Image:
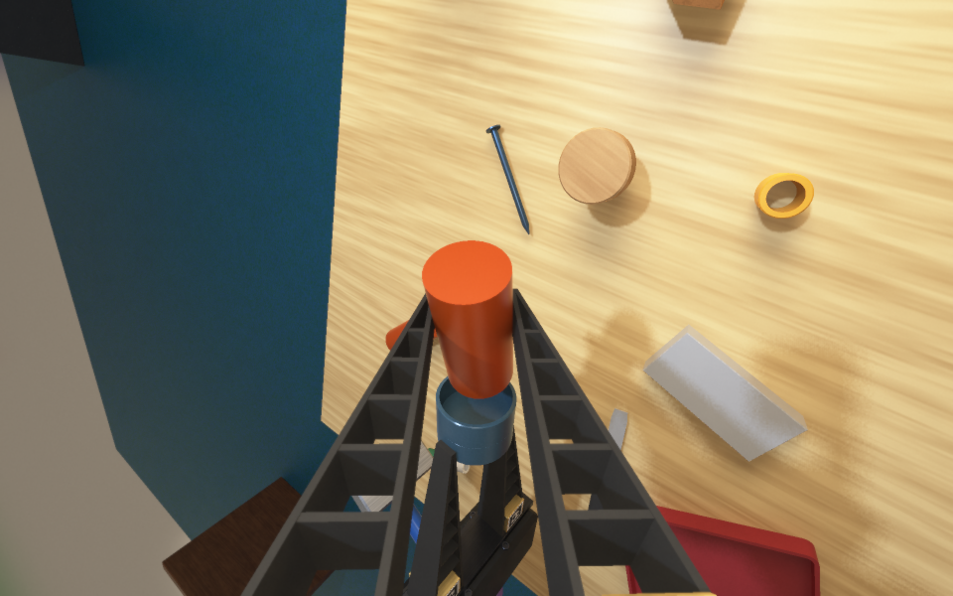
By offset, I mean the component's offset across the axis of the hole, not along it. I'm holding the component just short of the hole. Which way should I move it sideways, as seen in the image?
Left.
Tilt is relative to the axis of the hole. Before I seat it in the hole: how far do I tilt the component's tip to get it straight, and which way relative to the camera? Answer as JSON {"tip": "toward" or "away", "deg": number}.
{"tip": "toward", "deg": 17}
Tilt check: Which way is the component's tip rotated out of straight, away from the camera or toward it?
The tip is rotated 17° away from the camera.
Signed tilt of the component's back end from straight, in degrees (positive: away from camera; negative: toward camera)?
-17°
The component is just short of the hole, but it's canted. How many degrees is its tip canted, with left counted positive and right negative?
-5°
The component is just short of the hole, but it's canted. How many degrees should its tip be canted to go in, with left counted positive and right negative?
+5°
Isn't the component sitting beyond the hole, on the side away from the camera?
Yes
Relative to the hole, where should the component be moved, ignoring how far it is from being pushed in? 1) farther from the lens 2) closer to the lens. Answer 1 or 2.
2
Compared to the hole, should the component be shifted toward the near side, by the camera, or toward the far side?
Toward the near side, 2 mm.
